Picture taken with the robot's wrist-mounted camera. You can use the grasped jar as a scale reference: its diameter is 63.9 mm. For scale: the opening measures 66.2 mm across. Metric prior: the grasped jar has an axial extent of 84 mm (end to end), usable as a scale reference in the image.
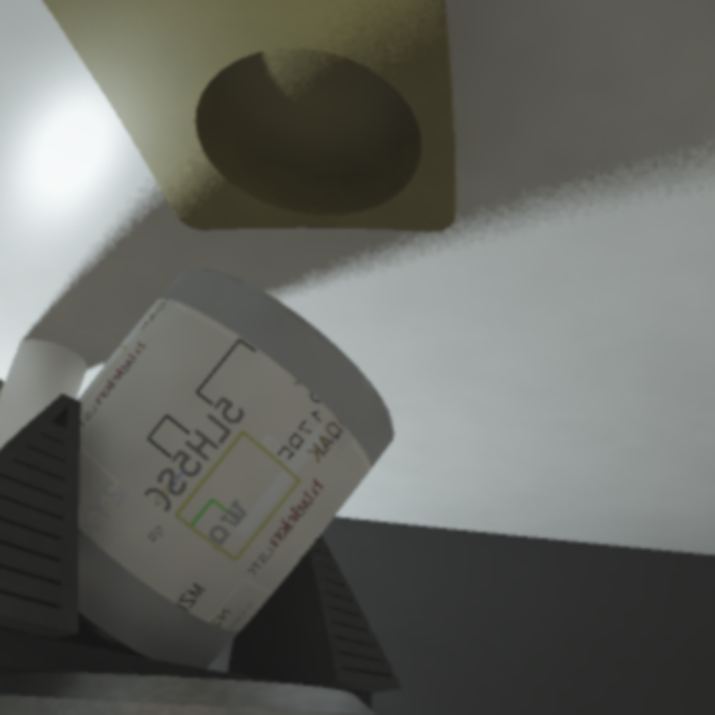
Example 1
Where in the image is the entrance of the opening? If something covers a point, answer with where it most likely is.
(306, 141)
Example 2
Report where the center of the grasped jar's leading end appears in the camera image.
(289, 353)
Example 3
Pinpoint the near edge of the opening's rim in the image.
(320, 50)
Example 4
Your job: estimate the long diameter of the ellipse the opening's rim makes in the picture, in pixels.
229
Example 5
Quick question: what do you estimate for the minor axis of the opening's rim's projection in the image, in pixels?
163
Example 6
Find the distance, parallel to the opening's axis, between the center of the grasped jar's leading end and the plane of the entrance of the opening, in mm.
68.1 mm
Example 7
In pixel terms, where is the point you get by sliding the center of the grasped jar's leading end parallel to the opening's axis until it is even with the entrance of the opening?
(325, 161)
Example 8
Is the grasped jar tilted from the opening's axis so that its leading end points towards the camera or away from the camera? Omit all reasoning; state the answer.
towards
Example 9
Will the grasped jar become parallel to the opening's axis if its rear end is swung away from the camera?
no
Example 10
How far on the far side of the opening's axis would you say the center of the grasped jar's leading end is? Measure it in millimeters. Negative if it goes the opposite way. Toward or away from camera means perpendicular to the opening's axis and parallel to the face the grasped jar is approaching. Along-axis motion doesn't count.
6.8
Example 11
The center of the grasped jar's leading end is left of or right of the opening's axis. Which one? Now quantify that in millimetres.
6.3 mm right
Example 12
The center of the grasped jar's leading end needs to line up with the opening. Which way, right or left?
left
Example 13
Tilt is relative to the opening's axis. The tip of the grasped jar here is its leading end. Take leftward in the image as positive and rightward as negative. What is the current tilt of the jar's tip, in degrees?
-26.0°
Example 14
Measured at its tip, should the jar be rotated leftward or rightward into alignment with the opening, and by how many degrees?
Leftward, 26.0°
